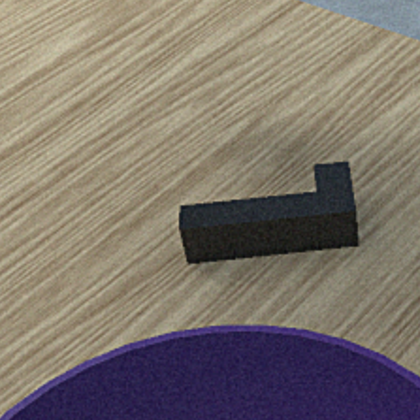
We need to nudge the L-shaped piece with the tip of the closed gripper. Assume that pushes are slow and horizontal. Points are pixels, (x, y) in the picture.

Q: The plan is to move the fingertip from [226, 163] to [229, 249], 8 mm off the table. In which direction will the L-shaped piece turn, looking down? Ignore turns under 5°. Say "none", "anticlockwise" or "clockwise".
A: anticlockwise
